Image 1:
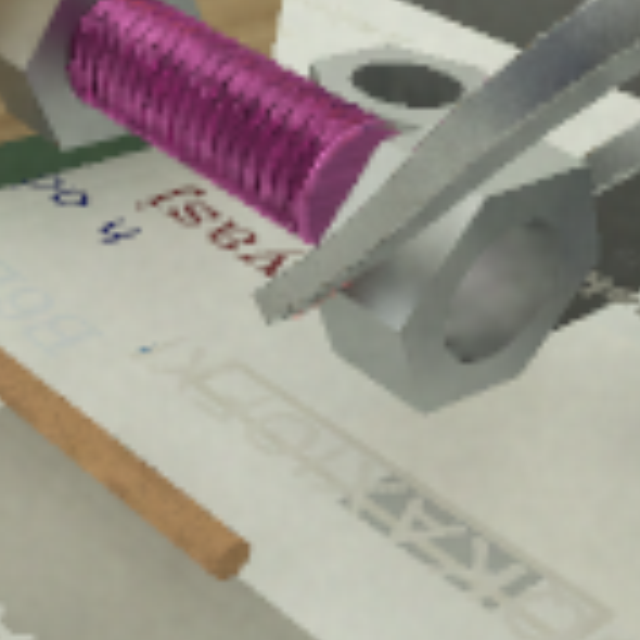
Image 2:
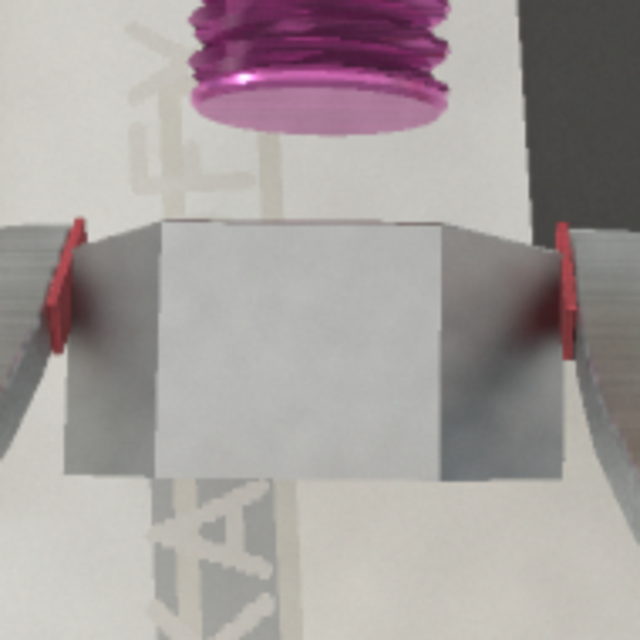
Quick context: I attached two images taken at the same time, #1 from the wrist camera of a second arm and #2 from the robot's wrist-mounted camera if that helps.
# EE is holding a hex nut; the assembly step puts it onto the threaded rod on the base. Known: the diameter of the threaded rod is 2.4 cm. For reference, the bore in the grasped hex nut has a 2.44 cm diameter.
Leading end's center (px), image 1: [405, 234]
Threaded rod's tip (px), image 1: [356, 189]
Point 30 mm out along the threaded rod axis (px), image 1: [496, 272]
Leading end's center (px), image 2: [316, 249]
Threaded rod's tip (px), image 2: [318, 113]
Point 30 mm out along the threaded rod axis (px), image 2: [312, 450]
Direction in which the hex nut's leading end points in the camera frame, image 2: [0.01, -0.99, 0.12]
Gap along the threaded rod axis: 12.0 mm
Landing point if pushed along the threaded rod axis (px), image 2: [319, 118]
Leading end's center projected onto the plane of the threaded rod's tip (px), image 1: [353, 202]
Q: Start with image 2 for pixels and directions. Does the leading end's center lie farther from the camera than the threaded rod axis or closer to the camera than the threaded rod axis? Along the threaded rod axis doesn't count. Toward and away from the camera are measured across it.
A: Farther
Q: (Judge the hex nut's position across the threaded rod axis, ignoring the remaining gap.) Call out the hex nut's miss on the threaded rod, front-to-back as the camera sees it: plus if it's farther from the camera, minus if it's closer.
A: +2.5 mm
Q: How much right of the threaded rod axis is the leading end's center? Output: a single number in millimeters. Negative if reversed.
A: 0.0
